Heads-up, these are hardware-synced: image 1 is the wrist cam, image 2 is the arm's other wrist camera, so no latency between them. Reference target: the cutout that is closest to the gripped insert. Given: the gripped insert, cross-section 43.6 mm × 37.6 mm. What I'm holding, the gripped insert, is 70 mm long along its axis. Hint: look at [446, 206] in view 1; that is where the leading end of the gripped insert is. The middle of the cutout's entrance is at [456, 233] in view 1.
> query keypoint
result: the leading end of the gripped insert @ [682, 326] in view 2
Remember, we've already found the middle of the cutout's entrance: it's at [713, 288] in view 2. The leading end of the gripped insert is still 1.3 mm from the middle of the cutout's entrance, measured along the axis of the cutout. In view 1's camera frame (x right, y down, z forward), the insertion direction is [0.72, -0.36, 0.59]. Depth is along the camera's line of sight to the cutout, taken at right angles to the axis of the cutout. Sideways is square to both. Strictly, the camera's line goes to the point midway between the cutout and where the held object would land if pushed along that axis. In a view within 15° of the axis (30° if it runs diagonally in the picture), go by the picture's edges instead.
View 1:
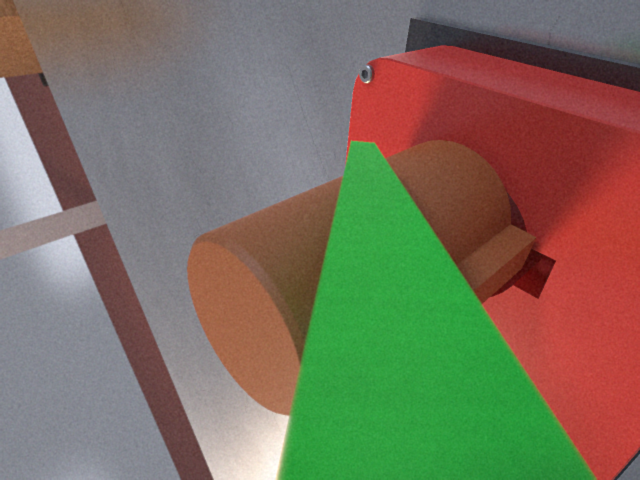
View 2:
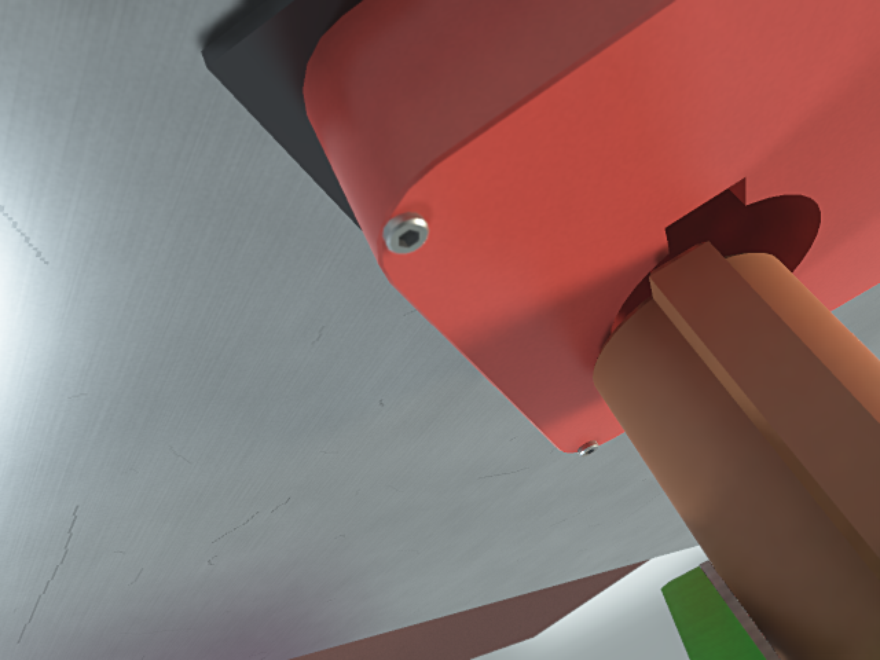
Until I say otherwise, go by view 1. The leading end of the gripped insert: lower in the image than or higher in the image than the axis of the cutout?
Higher
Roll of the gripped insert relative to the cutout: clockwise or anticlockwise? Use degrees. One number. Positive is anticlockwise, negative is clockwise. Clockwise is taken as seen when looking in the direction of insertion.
-2
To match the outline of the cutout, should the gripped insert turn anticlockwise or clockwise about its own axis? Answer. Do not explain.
Anticlockwise
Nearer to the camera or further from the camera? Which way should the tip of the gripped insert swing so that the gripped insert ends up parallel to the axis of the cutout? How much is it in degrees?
0 degrees
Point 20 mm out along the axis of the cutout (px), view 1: [413, 261]
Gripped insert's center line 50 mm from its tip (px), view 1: [315, 284]
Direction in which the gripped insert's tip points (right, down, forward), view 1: [0.72, -0.37, 0.59]
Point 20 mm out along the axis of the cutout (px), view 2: [792, 379]
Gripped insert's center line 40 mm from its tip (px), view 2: [847, 531]
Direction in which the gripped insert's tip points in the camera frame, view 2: [-0.38, -0.74, 0.56]
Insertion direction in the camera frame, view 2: [-0.38, -0.74, 0.55]
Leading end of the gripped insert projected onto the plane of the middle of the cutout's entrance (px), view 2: [678, 321]
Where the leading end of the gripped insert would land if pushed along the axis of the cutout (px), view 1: [449, 205]
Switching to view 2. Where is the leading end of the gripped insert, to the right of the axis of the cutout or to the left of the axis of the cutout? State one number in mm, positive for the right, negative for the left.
-8
